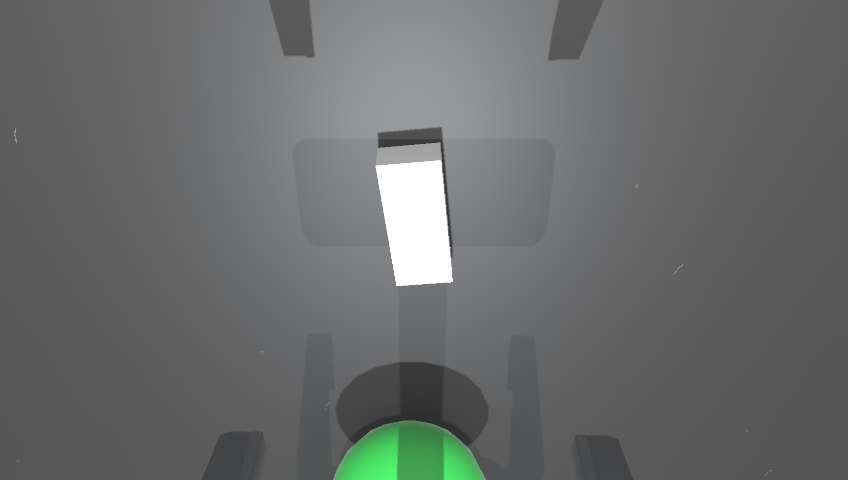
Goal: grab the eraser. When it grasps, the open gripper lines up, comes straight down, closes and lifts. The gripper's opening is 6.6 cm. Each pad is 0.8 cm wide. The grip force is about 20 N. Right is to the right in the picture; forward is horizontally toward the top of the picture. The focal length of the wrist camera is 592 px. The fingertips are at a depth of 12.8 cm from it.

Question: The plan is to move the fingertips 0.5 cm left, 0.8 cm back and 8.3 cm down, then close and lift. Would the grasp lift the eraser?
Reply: No.
